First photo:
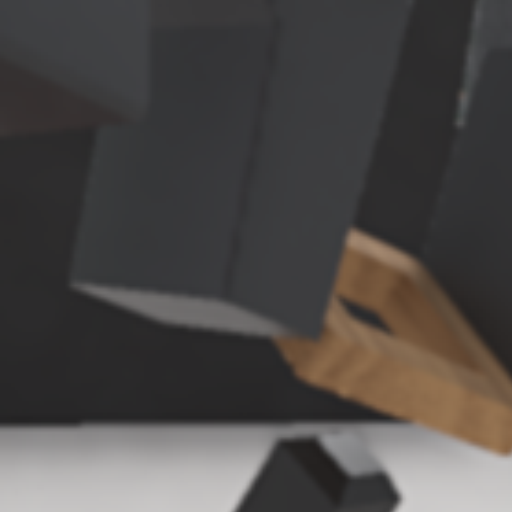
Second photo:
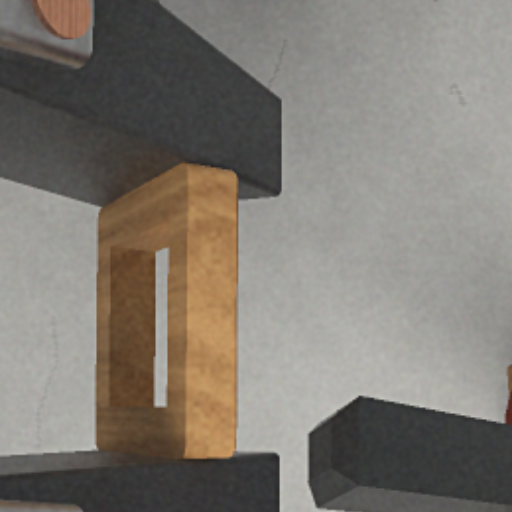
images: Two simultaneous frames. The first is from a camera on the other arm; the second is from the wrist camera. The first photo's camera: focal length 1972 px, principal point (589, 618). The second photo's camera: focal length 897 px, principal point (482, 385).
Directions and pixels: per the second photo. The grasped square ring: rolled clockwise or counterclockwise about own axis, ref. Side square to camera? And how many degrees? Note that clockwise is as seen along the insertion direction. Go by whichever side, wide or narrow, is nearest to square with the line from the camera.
6° counterclockwise
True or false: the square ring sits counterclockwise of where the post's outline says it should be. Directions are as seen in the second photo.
False.
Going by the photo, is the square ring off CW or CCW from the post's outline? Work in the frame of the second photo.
It's off 18° CW.
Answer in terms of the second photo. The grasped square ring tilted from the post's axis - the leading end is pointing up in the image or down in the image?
Up
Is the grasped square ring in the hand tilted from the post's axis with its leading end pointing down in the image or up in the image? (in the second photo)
Up
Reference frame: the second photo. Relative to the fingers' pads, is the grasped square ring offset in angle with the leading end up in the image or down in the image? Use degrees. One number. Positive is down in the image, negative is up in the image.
0
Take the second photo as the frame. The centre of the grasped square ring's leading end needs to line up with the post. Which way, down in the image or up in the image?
Down
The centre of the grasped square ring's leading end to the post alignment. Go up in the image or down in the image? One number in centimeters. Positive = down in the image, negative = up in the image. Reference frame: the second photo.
1.0
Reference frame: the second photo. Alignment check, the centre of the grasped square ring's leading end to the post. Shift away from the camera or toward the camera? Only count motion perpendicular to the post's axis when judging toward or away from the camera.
Toward
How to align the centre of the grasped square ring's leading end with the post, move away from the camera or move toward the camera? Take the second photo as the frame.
Toward
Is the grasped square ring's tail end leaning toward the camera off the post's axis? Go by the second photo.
Yes
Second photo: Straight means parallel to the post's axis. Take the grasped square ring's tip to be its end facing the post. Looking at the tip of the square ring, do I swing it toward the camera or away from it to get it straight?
Toward
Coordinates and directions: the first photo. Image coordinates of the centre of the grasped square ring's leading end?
(349, 335)
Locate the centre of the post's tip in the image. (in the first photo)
(351, 453)
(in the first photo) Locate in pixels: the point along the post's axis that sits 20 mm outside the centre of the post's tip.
(462, 282)
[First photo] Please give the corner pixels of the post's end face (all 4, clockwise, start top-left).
(315, 436), (353, 432), (387, 470), (350, 475)
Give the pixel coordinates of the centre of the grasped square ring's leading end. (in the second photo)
(184, 323)
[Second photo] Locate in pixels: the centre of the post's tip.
(319, 450)
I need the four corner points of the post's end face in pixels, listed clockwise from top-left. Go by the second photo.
(308, 433), (331, 417), (331, 468), (307, 482)
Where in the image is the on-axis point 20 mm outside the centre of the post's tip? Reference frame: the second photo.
(108, 418)
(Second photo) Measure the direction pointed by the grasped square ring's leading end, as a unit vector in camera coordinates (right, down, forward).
[0.77, 0.02, 0.63]
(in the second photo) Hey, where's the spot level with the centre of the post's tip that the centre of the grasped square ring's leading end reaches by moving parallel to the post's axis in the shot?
(322, 353)
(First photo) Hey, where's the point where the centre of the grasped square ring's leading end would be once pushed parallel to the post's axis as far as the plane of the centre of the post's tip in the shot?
(271, 461)
